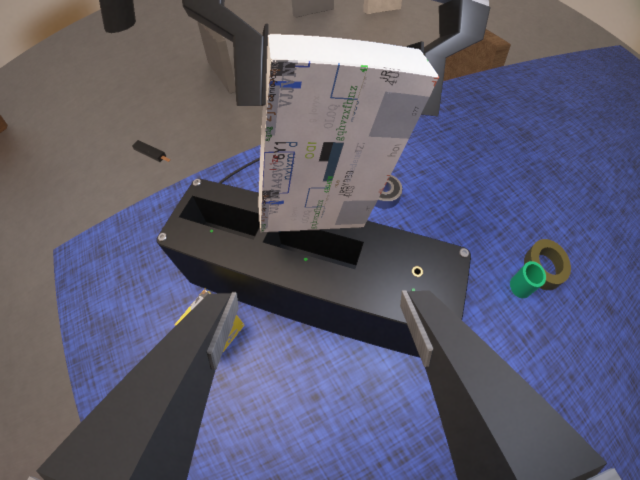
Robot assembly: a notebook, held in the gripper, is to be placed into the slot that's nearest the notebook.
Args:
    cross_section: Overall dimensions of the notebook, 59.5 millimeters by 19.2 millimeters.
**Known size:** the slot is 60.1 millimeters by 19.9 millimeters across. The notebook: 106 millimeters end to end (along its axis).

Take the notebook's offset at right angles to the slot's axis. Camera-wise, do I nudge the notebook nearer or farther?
nearer
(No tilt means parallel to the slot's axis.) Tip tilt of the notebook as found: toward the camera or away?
As found, the tip is tilted 2.3° away from the camera.
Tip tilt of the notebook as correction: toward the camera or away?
As correction, the tip should be tilted 2.3° toward the camera.
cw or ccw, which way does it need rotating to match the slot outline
cw
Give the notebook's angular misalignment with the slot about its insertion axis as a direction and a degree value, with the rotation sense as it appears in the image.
anticlockwise 27.9 deg
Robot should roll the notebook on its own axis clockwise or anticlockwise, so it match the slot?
clockwise
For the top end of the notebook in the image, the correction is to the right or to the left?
left
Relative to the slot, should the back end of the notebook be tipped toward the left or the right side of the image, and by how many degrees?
Toward the left side, 11.0 degrees
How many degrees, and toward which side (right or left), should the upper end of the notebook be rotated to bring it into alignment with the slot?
11.0° to the left
